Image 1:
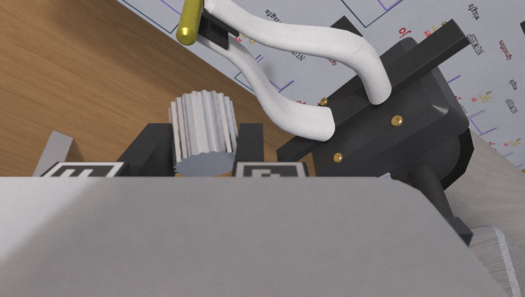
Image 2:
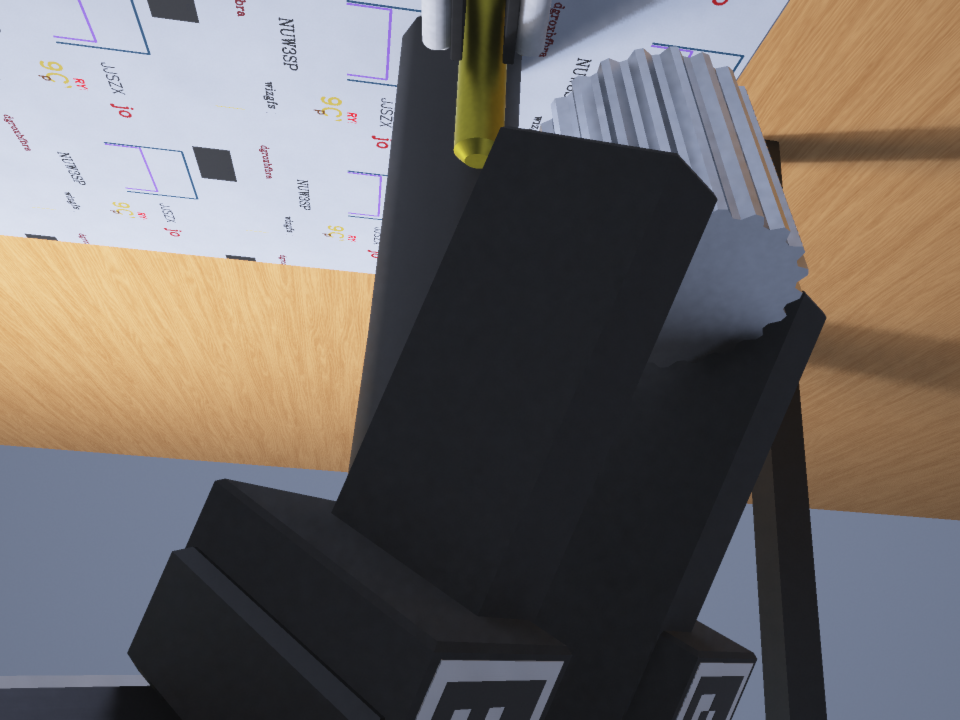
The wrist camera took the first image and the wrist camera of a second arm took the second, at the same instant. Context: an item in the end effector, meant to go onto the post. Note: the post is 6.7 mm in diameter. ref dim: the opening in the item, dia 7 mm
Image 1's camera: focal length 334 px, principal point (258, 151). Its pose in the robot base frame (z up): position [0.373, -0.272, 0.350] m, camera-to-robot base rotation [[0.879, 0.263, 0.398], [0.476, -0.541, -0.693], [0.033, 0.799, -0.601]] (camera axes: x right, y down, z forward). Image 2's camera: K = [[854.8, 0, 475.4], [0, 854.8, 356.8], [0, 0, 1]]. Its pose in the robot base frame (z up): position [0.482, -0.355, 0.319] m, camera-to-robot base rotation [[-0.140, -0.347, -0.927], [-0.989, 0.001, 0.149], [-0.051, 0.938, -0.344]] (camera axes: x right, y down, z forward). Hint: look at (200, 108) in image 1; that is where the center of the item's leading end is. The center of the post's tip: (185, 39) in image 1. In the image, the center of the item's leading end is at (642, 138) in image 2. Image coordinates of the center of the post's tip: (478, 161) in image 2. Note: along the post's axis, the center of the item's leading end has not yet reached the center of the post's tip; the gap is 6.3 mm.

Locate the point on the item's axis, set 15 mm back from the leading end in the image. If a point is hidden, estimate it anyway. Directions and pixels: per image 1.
(205, 144)

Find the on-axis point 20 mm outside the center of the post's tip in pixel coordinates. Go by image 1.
(176, 80)

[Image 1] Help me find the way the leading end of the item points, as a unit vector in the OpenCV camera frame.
[-0.18, -0.90, 0.39]

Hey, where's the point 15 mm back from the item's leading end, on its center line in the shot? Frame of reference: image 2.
(666, 237)

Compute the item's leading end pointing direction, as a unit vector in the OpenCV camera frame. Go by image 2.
[-0.05, -0.82, 0.58]

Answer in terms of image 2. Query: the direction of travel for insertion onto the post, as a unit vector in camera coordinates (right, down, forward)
[0.04, -0.95, 0.31]

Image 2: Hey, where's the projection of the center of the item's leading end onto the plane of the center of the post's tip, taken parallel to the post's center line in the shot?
(641, 90)

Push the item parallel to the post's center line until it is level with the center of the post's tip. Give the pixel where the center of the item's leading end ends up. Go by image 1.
(202, 96)

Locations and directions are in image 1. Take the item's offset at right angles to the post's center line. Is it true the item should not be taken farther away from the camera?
Yes

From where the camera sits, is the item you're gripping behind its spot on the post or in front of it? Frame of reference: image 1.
Behind

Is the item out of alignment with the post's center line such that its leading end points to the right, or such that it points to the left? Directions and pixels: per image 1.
left

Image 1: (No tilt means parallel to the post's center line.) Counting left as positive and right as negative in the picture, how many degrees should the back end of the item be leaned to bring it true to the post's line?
14°

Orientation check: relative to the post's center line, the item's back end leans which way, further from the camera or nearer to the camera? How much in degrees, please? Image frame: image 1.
11° further

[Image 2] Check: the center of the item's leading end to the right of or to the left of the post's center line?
right

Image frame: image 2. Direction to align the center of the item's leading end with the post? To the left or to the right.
left

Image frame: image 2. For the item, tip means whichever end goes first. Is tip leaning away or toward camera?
away
